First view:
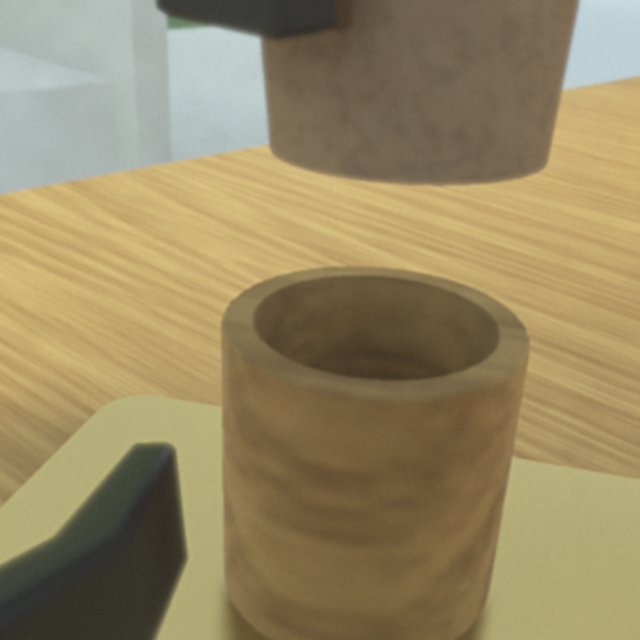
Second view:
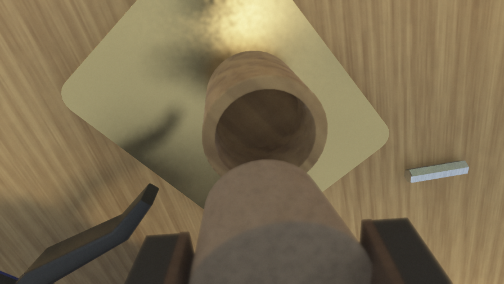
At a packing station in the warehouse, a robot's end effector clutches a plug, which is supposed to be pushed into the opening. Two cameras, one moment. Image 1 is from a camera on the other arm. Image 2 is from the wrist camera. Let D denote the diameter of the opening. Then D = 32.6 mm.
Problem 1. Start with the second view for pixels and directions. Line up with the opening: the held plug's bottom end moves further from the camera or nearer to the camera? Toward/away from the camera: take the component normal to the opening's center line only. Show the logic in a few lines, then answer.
The second view: leading end at [263, 212], opening at [266, 138]
The first view: leading end at [408, 150], opening at [377, 321]
Let g be the gap along the axis, d the offset away from the second view's camera, and s the offset to the right in the second view
s ≈ -6.0 mm
In the second view it looks 17.7 mm out along the axis: 0.46 g + 0.89 d + 0.06 s = 17.7
In the first view it looks 19.0 mm out along the axis: 0.91 g - 0.26 d + 0.33 s = 19.0
Solving: g = 25.1 mm, d = 7.3 mm
Final answer: Nearer
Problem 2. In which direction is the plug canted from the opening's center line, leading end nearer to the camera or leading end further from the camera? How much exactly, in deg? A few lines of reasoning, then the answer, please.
Leading end at [263, 212]
20 mm back along its center line: [277, 275]
If it were straight, that would be at [277, 278]
The difference has a component of 3.3 px nearer to the camera
At about 3.48 px/mm, that's 3.3 / 3.48 = 0.9 mm
Its tail end leans asin(0.9 / 20) = 3° that way, so its leading end points further from the camera
Final answer: 3° further
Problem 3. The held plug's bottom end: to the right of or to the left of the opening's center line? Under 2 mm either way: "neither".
Left
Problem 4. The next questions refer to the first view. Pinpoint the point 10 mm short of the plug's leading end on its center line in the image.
[414, 54]
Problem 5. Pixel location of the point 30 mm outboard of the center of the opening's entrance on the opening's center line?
[395, 88]
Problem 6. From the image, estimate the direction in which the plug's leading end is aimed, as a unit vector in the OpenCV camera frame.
[-0.05, 0.90, 0.43]
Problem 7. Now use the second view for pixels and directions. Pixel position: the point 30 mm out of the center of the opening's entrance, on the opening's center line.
[284, 195]
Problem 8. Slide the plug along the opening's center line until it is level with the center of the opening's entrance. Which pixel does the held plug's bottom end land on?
[253, 162]
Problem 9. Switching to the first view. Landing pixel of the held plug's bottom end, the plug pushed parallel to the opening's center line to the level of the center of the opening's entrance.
[391, 354]
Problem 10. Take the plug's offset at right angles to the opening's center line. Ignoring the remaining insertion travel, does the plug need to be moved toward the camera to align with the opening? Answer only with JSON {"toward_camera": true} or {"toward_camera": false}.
{"toward_camera": false}
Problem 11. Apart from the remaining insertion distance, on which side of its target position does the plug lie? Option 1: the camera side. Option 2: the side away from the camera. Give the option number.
1
